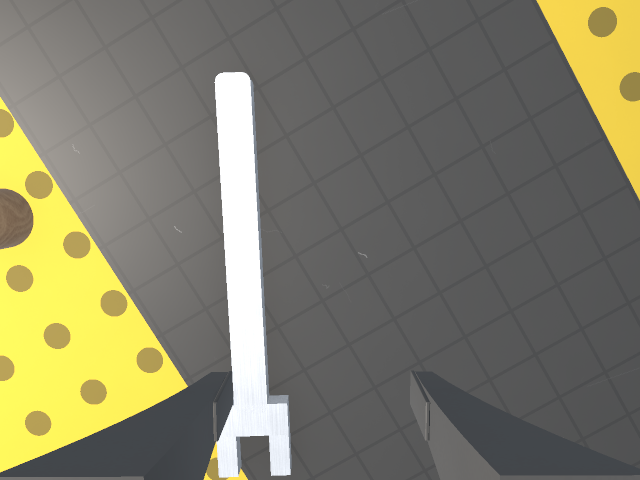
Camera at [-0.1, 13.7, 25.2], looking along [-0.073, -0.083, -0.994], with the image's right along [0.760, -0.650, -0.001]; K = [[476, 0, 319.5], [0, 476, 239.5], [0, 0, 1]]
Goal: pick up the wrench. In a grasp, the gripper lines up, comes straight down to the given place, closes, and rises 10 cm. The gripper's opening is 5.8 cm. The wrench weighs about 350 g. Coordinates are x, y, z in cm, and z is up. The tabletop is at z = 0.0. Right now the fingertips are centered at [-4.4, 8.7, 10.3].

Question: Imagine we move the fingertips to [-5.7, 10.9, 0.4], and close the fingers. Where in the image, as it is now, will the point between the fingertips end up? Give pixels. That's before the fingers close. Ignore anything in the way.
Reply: [274, 296]

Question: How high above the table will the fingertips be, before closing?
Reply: 0.4 cm

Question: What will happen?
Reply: It's held firmly, and lifts cleanly.

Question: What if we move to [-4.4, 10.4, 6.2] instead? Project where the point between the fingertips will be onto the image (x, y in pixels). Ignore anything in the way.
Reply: [294, 315]

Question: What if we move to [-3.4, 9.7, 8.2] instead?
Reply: [324, 327]

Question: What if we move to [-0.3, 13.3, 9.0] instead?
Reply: [325, 199]

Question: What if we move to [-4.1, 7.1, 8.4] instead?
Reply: [355, 394]

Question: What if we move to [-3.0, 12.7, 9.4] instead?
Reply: [276, 266]

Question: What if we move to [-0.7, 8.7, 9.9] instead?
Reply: [406, 313]

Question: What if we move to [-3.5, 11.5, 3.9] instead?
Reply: [296, 271]

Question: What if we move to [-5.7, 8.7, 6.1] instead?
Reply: [296, 365]
